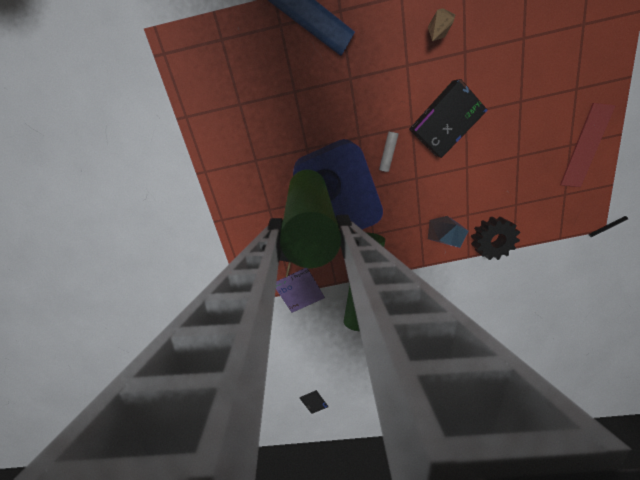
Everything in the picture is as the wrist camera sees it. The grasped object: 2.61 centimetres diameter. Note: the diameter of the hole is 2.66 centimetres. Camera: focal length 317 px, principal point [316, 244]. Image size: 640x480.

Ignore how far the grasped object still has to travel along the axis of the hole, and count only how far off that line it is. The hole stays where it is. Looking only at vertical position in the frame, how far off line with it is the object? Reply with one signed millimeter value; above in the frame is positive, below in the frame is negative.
+5 mm

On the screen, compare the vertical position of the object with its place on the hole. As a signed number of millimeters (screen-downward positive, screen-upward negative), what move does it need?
+5 mm

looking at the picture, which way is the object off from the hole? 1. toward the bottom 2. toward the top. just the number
2

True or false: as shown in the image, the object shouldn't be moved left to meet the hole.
True

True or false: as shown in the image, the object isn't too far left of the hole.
False
